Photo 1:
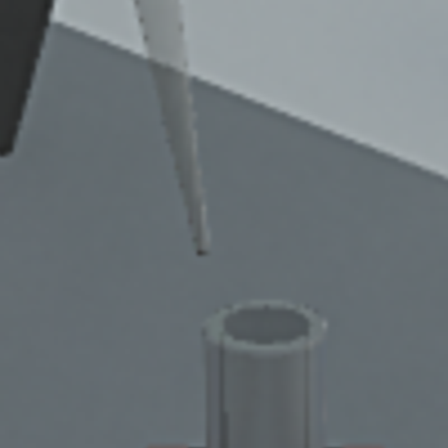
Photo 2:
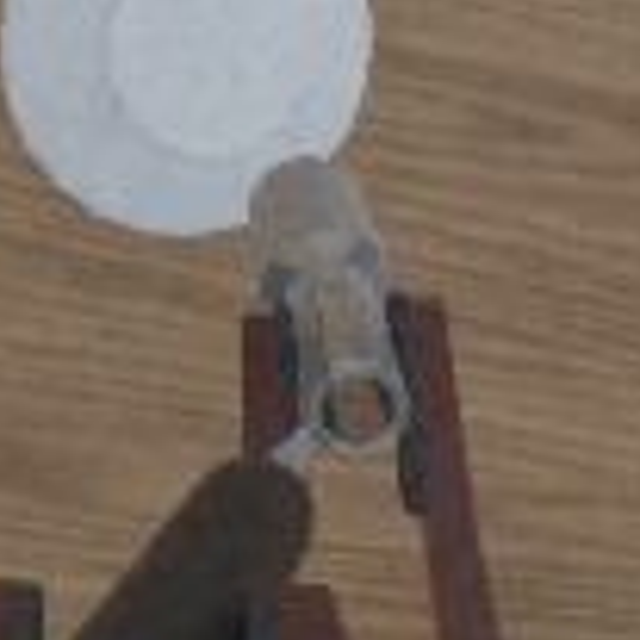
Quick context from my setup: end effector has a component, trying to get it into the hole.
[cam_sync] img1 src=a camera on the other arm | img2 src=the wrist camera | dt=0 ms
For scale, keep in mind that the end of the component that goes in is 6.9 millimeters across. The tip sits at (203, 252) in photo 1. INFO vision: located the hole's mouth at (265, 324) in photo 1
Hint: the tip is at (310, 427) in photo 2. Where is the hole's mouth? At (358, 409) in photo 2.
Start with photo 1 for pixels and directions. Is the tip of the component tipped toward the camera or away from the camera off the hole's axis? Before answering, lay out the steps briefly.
If it were straight, the component would be seen about 67° from end-on
It's seen about 76° from end-on
Its tail end leans 76 - 67 = 9° away from the camera, so its tip points toward the camera
Answer: Toward

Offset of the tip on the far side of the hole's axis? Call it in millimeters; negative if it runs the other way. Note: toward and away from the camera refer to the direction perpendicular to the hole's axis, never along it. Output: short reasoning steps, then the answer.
Photo 1: tip at (203, 252), hole at (265, 324)
Photo 2: tip at (310, 427), hole at (358, 409)
Let g be the gap along the axis, d the offset away from photo 1's camera, and s the offset to the right in photo 1
s ≈ -6.1 mm
In photo 1 it looks 7.1 mm out along the axis: 0.9 g + 0.43 d + 0.01 s = 7.1
In photo 2 it looks 0.6 mm out along the axis: 0.31 g - 0.94 d + 0.15 s = 0.6
Solving: g = 7.5 mm, d = 0.9 mm
Answer: 0.9

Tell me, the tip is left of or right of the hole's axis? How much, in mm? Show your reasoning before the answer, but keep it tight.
Tip at (203, 252), hole at (265, 324)
Gap along the axis ≈ 7.5 mm
Pushed straight in, it lands at (204, 321)
Its miss has a component of 61.0 px left
Scale that way ≈ 10.02 px/mm
Offset = 61.0 / 10.02 = 6.1 mm
Answer: Left, 6.1 mm

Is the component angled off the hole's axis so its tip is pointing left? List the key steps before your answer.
Tip at (203, 252)
20 mm back along its center line: (166, 51)
If it were straight, that would be at (200, 55)
The difference has a component of 34.6 px left
At about 10.62 px/mm, that's 34.6 / 10.62 = 3.3 mm
Its tail end leans asin(3.3 / 20) = 9° that way, so its tip points right
Answer: No

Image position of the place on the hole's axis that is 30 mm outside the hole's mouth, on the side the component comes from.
(265, 31)

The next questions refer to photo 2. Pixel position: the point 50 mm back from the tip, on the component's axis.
(250, 519)

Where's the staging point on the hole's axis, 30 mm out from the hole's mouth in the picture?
(380, 494)

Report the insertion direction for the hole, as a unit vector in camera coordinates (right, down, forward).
[0.01, -0.26, 0.97]

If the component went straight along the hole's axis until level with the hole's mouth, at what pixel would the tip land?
(306, 408)

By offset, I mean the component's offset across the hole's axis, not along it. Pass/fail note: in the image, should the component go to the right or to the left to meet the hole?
To the right
